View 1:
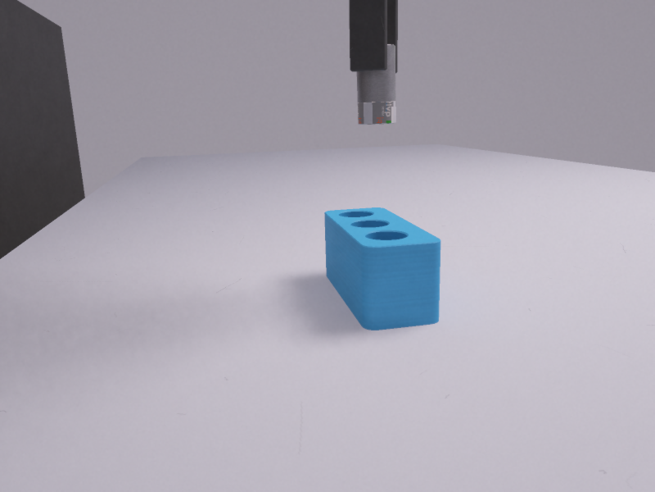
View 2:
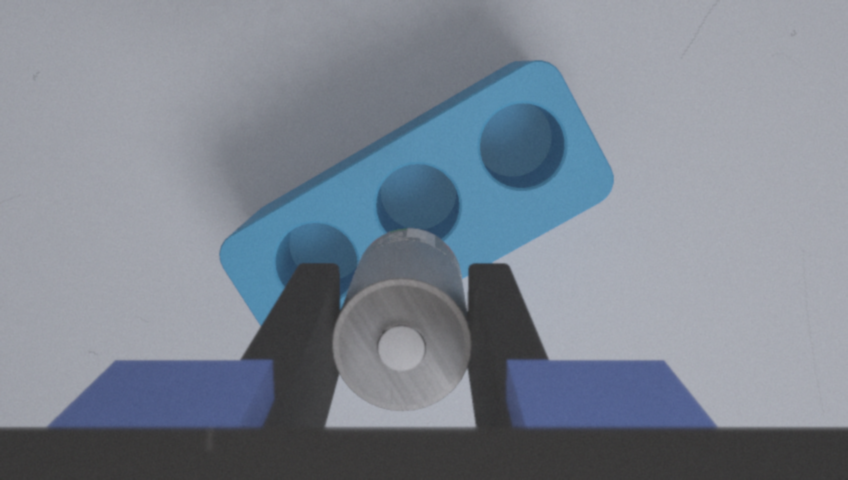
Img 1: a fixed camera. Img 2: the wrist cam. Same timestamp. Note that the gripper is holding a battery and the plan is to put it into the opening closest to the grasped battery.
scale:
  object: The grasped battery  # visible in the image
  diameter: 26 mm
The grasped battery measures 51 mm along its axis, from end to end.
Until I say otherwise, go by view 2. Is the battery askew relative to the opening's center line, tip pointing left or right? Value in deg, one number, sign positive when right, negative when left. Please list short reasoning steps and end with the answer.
Tip at [408, 280]
50 mm back along its center line: [401, 346]
If it were straight, that would be at [403, 349]
The difference has a component of 1.8 px left
At about 5.39 px/mm, that's 1.8 / 5.39 = 0.3 mm
Its tail end leans asin(0.3 / 50) = 0° that way
Final answer: 0

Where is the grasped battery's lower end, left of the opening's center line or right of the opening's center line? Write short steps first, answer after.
Tip at [408, 280], opening at [417, 206]
Gap along the axis ≈ 70.1 mm
Pushed straight in, it lands at [413, 225]
Its miss has a component of 4.8 px left
Scale that way ≈ 3.04 px/mm
Offset = 4.8 / 3.04 = 1.6 mm
Final answer: Left

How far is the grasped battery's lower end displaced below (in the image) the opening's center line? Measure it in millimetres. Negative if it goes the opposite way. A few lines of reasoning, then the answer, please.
Tip at [408, 280], opening at [417, 206]
Gap along the axis ≈ 70.1 mm
Pushed straight in, it lands at [413, 225]
Its miss has a component of 19.0 px down in the image
Scale that way ≈ 2.99 px/mm
Offset = 19.0 / 2.99 = 6.4 mm
Final answer: 6.4
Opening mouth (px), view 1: [369, 223]
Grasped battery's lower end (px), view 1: [377, 123]
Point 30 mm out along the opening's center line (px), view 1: [369, 181]
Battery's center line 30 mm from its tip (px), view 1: [376, 77]
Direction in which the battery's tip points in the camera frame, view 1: [0.04, 0.97, 0.25]
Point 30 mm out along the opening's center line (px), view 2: [416, 223]
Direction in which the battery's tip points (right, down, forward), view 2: [0.01, -0.20, 0.98]
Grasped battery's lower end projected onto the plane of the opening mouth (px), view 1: [377, 224]
